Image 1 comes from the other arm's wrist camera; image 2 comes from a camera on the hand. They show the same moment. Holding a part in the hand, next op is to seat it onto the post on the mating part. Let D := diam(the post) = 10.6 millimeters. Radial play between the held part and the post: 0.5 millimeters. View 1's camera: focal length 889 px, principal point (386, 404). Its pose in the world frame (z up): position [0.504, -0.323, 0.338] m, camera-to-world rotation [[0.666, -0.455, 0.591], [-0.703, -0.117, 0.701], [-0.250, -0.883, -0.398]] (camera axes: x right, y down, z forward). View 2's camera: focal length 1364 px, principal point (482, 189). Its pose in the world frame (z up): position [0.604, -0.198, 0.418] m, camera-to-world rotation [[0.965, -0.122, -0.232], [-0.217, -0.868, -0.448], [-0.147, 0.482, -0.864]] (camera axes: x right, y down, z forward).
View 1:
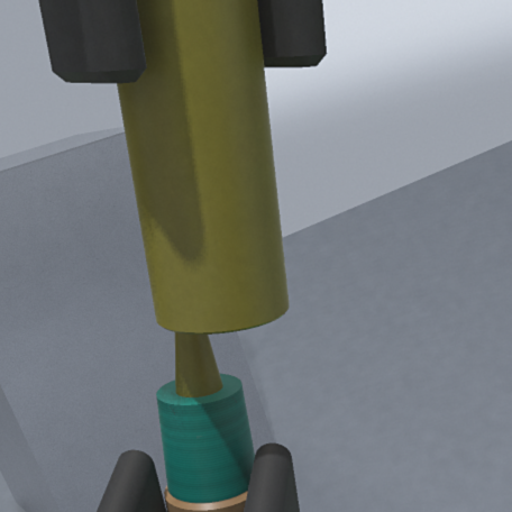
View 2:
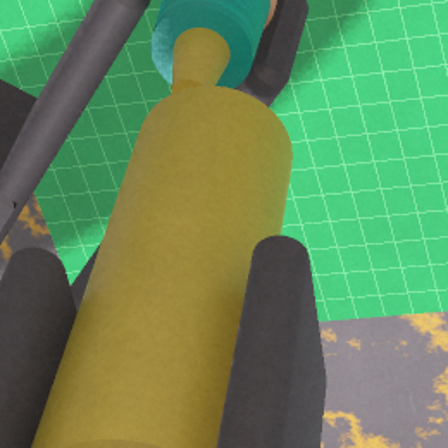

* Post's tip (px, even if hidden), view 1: (189, 321)
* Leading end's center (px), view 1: (223, 314)
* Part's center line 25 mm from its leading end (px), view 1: (189, 60)
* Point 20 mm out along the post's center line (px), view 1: (160, 131)
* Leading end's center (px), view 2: (216, 150)
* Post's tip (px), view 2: (189, 94)
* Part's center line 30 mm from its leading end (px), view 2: (161, 372)
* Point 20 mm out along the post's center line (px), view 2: (150, 224)
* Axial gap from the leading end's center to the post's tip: 1.5 mm
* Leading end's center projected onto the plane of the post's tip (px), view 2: (218, 141)
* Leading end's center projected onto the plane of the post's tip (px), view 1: (225, 328)

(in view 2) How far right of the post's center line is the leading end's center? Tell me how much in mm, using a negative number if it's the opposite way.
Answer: 3.6

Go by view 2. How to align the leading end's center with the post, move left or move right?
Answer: Left

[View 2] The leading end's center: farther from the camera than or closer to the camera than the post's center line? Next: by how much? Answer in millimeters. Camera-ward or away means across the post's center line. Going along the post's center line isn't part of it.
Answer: Farther, 4.0 mm

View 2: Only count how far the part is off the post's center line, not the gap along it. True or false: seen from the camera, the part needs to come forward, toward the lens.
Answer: True
